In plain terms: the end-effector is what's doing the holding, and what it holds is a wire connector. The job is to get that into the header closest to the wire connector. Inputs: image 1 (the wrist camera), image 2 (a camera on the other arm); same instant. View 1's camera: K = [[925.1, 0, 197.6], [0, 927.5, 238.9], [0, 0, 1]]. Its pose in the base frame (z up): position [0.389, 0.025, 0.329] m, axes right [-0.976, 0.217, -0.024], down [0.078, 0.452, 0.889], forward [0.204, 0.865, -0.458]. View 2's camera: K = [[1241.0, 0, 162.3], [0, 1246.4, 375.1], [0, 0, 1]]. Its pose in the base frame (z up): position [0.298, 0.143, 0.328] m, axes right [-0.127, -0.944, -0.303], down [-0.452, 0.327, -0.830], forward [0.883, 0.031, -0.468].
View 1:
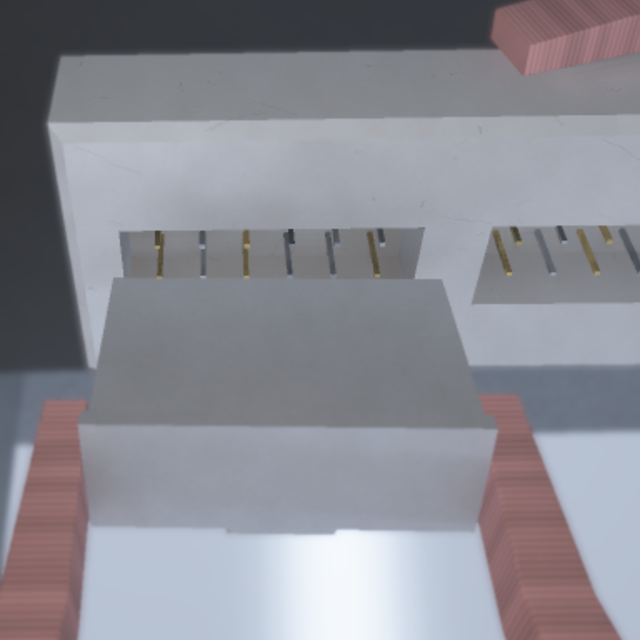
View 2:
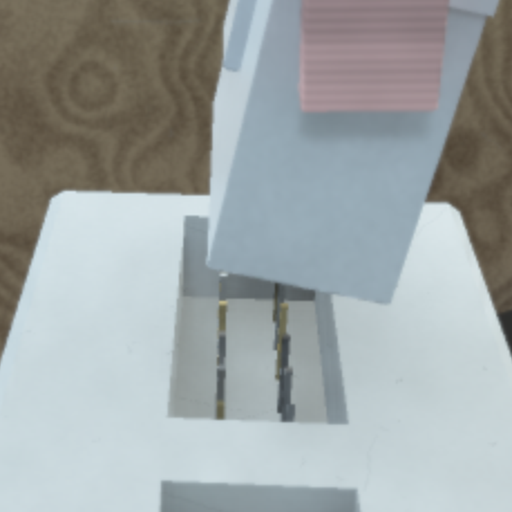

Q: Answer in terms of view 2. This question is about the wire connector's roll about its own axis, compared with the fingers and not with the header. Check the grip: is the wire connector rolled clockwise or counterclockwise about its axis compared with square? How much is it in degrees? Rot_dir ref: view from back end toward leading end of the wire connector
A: Clockwise, 0.2 degrees
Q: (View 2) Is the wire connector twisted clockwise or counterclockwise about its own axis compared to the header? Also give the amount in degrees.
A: 0.0 degrees
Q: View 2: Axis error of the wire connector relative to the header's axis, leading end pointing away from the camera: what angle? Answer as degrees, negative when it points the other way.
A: -1.9
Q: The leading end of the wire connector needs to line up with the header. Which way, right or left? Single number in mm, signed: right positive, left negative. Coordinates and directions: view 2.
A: -2.4
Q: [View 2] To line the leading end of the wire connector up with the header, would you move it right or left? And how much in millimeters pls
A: Left, 2.4 mm
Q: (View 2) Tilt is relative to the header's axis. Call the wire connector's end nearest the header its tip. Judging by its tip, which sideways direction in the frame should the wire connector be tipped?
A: Right
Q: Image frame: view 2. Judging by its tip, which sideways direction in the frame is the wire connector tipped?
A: Left
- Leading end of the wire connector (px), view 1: [274, 324]
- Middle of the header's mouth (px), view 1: [269, 269]
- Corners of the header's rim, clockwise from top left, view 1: [118, 231], [424, 227], [409, 305], [127, 308]
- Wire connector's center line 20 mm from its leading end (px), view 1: [281, 444]
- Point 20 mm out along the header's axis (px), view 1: [277, 391]
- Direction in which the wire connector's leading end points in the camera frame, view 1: [0.03, -0.55, 0.83]
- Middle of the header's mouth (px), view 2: [254, 305]
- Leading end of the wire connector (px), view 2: [288, 191]
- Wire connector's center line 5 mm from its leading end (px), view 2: [302, 139]
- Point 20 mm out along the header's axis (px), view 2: [266, 102]
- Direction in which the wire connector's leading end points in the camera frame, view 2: [-0.20, 0.84, 0.51]
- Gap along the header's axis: 11.7 mm
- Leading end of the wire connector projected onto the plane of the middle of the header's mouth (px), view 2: [280, 306]
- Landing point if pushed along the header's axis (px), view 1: [269, 256]
